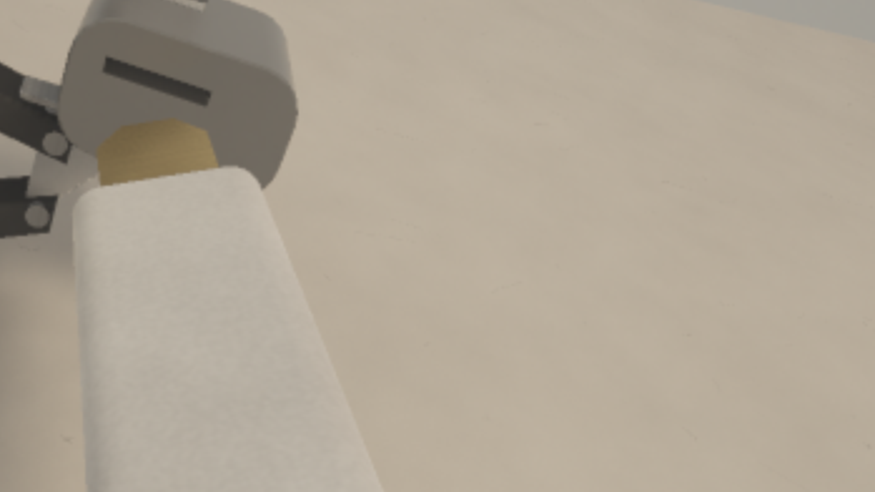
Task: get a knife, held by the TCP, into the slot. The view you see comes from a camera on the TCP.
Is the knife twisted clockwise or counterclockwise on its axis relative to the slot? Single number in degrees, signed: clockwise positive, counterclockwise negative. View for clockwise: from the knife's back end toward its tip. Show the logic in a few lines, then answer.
Across its tip, its midline runs from (121, 128) to (173, 119)
Matched to the slot, that would run from (122, 116) to (172, 130)
So it's rolled about 25° counterclockwise
=> -25

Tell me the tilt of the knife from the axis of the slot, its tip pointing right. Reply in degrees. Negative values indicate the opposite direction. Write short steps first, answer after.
Tip at (147, 123)
50 mm back along its center line: (182, 282)
If it were straight, that would be at (120, 272)
The difference has a component of 63.3 px right
At about 8.83 px/mm, that's 63.3 / 8.83 = 7.2 mm
Its back end leans asin(7.2 / 50) = 8° that way, so its tip points left
=> -8
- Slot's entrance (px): (157, 82)
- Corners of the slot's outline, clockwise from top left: (106, 56), (212, 91), (206, 107), (101, 72)
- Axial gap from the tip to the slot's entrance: 13.7 mm
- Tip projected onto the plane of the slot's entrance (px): (152, 95)
